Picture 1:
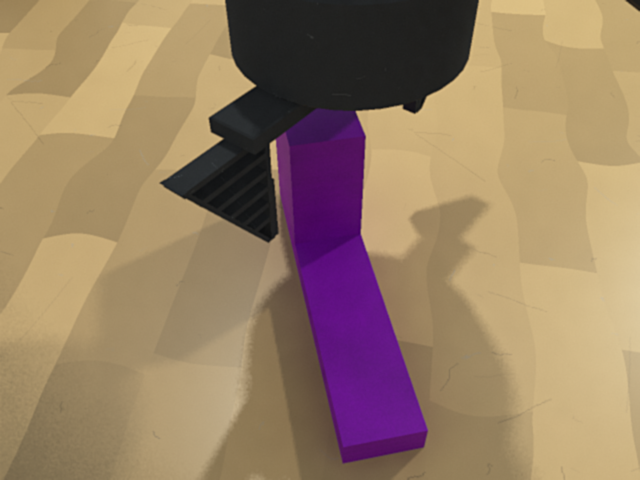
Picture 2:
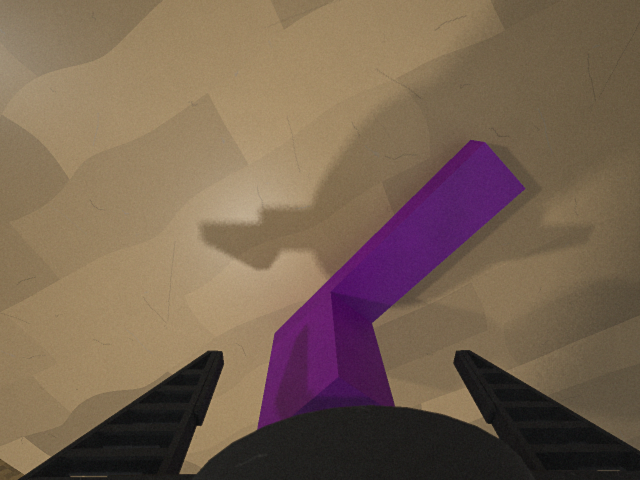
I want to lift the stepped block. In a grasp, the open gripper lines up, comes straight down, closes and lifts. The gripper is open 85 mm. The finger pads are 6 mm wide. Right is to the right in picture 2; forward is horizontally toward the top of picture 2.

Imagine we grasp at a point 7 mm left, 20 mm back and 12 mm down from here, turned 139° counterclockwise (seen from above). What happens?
It's held firmly, and lifts cleanly.
